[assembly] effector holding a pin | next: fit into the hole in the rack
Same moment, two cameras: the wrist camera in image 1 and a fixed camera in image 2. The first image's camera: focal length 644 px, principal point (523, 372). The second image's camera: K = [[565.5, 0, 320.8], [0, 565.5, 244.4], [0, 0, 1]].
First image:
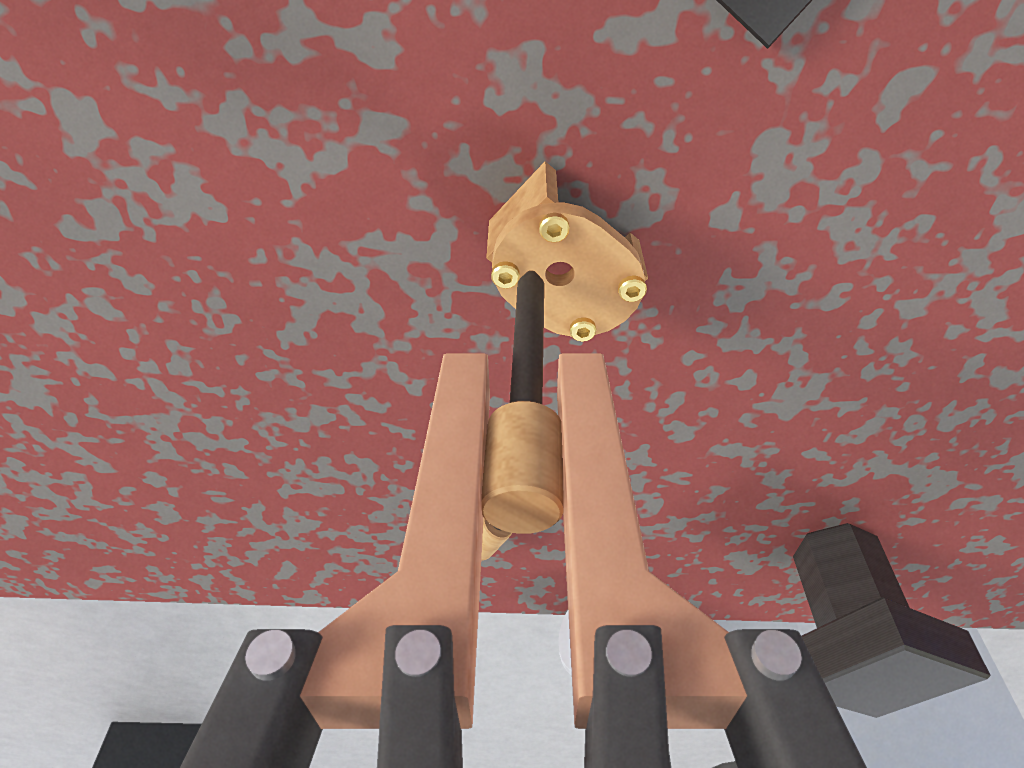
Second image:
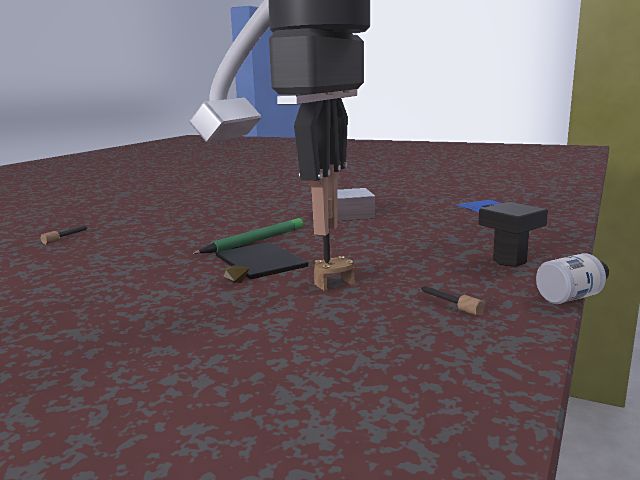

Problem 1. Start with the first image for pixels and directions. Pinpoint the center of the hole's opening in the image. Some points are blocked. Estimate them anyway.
(559, 274)
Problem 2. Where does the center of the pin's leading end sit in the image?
(531, 275)
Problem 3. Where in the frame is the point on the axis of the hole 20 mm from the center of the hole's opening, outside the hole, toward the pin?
(564, 340)
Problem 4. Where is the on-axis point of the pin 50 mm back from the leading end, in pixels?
(522, 488)
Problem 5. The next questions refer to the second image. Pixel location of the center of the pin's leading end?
(327, 262)
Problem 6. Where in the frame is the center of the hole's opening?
(331, 263)
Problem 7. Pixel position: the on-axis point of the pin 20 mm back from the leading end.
(326, 239)
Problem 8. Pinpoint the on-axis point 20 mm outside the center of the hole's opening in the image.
(330, 240)
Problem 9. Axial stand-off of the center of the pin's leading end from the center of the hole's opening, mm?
2.3 mm
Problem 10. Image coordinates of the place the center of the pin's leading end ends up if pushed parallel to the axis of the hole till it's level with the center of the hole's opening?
(327, 265)
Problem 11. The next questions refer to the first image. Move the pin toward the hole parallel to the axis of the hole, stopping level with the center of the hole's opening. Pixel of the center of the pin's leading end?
(531, 268)
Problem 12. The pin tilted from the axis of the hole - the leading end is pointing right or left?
Right
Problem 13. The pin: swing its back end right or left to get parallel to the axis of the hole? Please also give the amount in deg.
Right, 2.0°
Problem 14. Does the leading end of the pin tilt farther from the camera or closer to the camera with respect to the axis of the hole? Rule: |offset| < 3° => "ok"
ok
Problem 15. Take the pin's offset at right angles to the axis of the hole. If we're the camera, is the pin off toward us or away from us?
toward us
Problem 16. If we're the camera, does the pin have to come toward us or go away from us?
away from us
